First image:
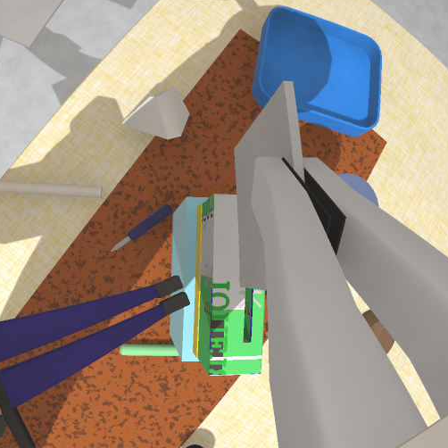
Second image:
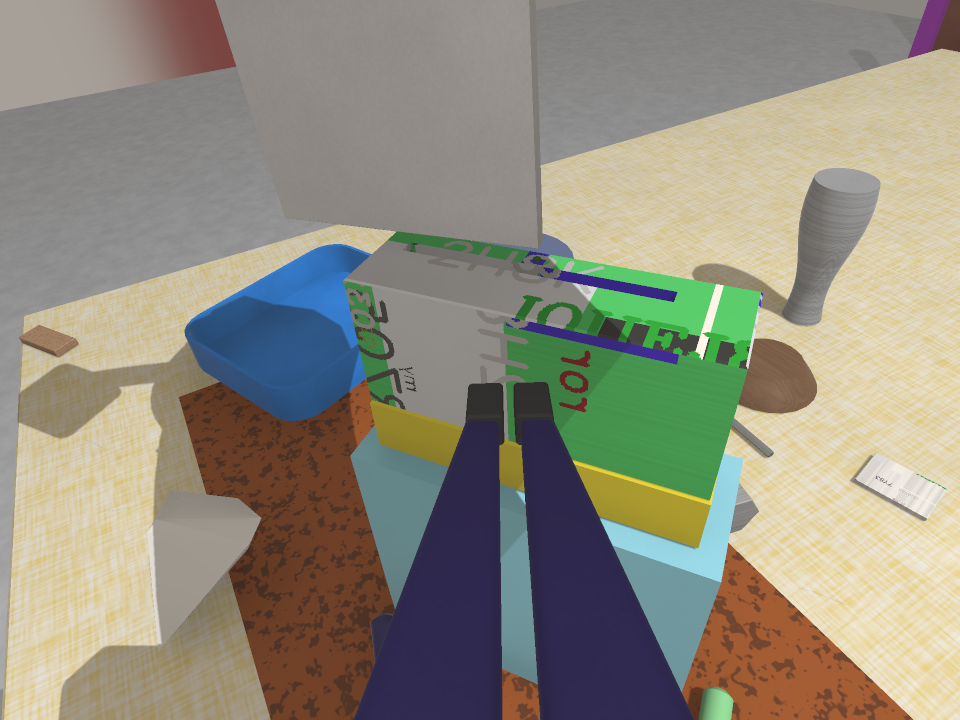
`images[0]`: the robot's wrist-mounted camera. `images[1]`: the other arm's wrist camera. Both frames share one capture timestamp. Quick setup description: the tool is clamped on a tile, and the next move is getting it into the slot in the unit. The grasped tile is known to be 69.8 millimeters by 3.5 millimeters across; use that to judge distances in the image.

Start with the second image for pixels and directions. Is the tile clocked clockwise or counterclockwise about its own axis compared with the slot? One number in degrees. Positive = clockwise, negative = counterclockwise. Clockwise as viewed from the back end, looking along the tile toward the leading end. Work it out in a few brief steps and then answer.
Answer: Across its leading end, its midline runs from (289, 215) to (540, 245)
Matched to the slot, that would run from (292, 212) to (538, 248)
So it's rolled about 2° counterclockwise
Answer: -2
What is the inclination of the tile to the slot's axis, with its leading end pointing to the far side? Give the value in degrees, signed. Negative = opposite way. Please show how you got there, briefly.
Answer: If it were straight, the tile would be seen about 63° from end-on
It's seen about 63° from end-on
Its back end leans 63 - 63 = 0°
Answer: 0
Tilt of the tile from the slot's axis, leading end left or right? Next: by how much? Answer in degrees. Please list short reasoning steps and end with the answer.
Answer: Leading end at (404, 229)
30 mm back along its center line: (381, 103)
If it were straight, that would be at (385, 102)
The difference has a component of 4.6 px left
At about 4.67 px/mm, that's 4.6 / 4.67 = 1.0 mm
Its back end leans asin(1.0 / 30) = 2° that way, so its leading end points right
Answer: 2 deg right
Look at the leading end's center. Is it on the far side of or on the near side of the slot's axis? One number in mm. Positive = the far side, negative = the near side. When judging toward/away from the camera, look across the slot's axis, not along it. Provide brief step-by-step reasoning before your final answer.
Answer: The second image: leading end at (404, 229), slot at (529, 269)
The first image: leading end at (241, 216), slot at (249, 275)
Let g be the gap along the axis, d the offset away from the second image's camera, and s the offset to the right in the second image
s ≈ -29.8 mm
In the second image it looks 10.4 mm out along the axis: 0.85 g + 0.52 d + 0.06 s = 10.4
In the first image it looks -8.4 mm out along the axis: 0.27 g + 0.78 d + 0.56 s = -8.4
Solving: g = 9.9 mm, d = 7.2 mm
Answer: 7.2
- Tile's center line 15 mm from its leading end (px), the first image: (248, 212)
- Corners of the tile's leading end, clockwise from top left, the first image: (233, 148), (240, 148), (246, 286), (239, 287)
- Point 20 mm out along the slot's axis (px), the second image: (529, 193)
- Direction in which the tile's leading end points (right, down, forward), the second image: [0.09, 0.77, 0.64]
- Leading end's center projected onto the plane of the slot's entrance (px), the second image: (410, 263)
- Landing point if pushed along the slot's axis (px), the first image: (236, 218)
